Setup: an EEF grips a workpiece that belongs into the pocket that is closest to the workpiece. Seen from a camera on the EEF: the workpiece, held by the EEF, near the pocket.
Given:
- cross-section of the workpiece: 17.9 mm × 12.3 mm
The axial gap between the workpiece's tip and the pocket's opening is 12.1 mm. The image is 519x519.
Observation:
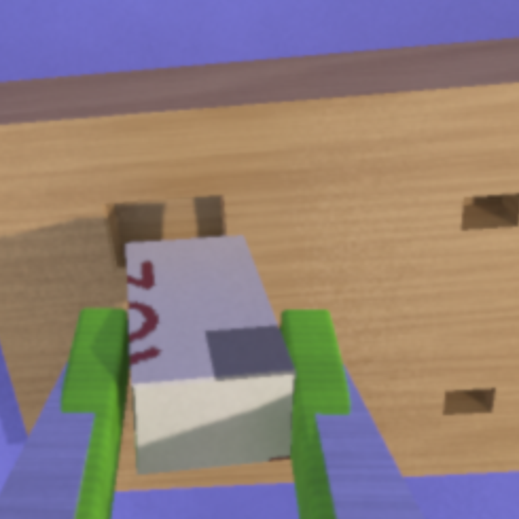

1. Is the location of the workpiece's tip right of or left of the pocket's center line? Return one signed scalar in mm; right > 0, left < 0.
3.4
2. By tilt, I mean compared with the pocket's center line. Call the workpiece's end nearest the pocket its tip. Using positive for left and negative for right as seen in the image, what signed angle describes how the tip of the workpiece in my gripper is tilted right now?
6°
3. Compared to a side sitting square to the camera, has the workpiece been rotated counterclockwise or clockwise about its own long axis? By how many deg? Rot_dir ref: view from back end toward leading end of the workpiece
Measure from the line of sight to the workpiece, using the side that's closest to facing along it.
Clockwise, 8°
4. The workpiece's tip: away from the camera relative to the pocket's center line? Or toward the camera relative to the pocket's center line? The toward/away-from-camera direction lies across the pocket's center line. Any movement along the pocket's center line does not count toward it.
Toward
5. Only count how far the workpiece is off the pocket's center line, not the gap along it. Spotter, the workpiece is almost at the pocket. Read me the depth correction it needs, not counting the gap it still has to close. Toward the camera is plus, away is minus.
-2.0 mm
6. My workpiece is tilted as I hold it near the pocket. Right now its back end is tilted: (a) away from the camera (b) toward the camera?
b
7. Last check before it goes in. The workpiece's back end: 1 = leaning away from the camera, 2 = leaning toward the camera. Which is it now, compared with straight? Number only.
2
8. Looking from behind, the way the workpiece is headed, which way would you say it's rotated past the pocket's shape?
Clockwise.
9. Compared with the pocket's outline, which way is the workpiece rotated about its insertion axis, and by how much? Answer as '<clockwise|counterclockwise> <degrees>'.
clockwise 5
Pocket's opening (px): [166, 235]
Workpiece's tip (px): [185, 273]
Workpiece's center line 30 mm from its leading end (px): [213, 414]
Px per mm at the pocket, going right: 5.8
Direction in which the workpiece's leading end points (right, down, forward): [-0.11, -0.30, 0.95]
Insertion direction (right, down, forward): [0.01, -0.44, 0.90]
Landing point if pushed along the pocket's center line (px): [187, 226]
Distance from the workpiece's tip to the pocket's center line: 3.9 mm
